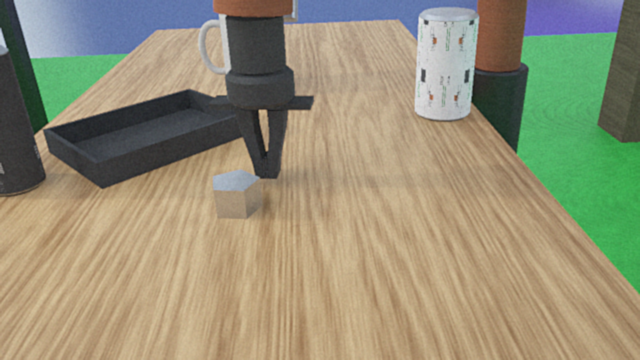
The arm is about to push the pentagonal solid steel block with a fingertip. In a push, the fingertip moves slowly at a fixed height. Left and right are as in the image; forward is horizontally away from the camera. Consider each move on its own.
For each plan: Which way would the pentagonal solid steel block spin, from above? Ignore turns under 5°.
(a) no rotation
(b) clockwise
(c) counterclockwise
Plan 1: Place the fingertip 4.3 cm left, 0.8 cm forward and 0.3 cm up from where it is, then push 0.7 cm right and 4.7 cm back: c
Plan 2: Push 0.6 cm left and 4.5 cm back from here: b
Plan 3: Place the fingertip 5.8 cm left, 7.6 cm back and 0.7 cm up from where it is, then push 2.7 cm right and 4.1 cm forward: b
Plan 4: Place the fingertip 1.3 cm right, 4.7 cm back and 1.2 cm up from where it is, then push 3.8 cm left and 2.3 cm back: b
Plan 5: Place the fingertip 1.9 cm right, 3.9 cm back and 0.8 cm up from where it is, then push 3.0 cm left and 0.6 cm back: a
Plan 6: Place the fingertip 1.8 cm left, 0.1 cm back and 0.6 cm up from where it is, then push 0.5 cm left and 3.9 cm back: a
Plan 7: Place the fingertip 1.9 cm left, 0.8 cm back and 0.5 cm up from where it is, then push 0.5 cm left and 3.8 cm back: a
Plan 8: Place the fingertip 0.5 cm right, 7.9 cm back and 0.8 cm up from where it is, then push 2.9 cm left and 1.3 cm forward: b
